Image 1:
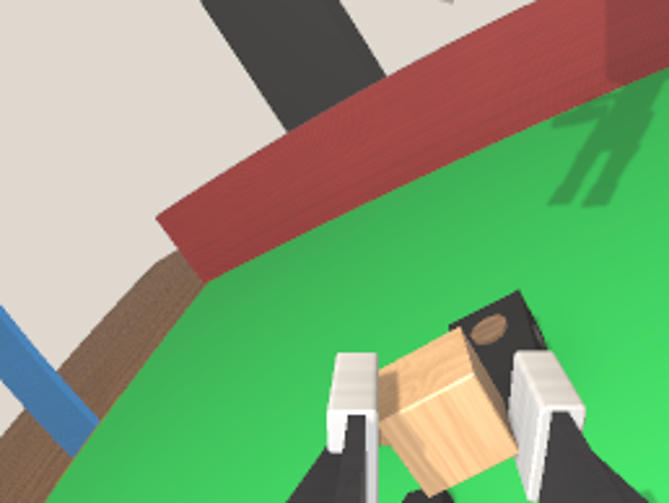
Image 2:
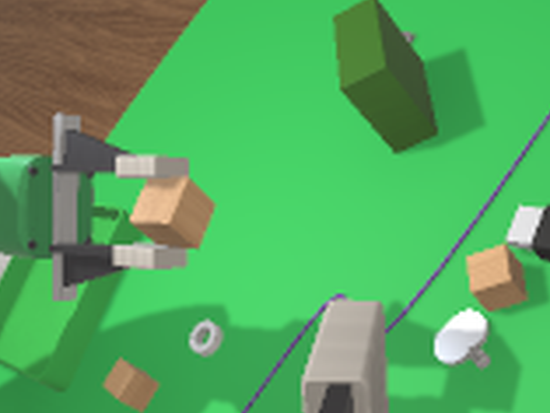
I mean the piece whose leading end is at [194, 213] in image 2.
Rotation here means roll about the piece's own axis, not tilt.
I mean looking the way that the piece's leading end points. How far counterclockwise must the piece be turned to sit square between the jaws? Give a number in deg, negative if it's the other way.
-31
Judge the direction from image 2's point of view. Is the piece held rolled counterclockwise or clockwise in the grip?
Clockwise
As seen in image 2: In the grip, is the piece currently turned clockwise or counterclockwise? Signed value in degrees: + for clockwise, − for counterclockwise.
31
